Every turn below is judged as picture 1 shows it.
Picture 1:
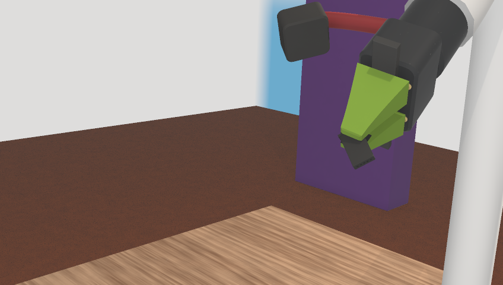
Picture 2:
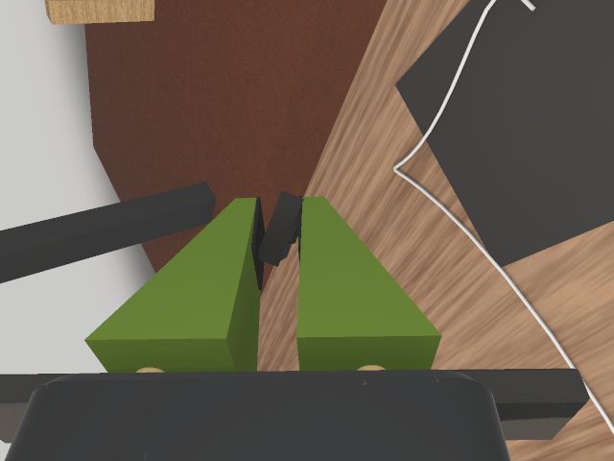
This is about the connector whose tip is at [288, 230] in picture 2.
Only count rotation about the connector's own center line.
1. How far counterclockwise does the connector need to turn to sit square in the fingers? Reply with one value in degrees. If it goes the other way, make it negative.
-22.0

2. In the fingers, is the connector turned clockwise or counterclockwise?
Counterclockwise

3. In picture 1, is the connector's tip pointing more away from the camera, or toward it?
Toward
